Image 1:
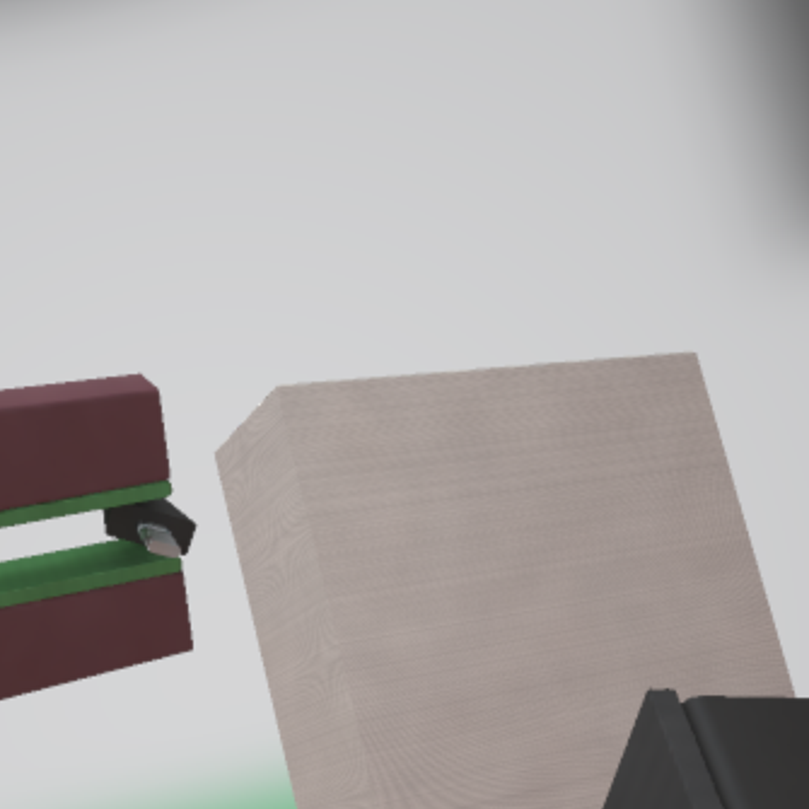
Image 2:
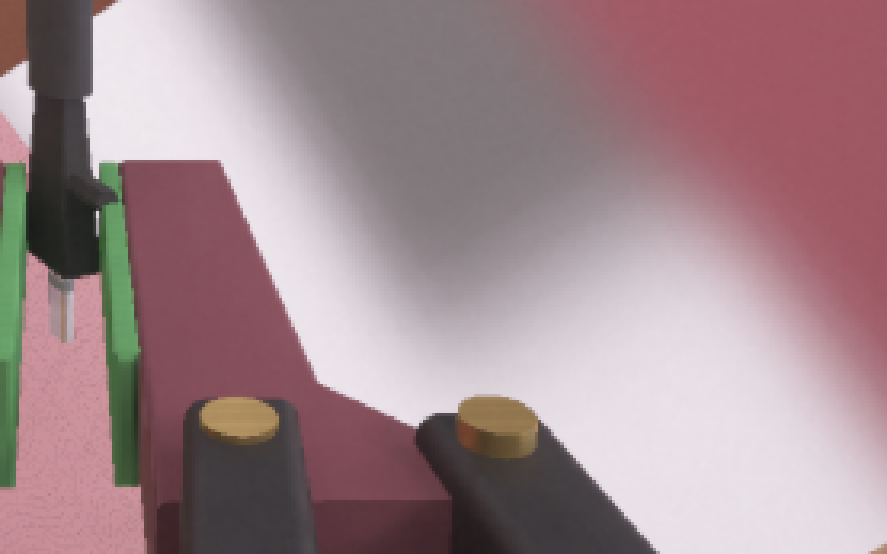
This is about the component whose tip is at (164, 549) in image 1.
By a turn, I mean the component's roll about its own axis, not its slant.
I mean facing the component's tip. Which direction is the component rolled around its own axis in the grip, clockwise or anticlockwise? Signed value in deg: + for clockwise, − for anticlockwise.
26

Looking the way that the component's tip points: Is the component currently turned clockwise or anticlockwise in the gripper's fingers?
anticlockwise

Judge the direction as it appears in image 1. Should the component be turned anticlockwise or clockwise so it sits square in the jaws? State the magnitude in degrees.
26° anticlockwise
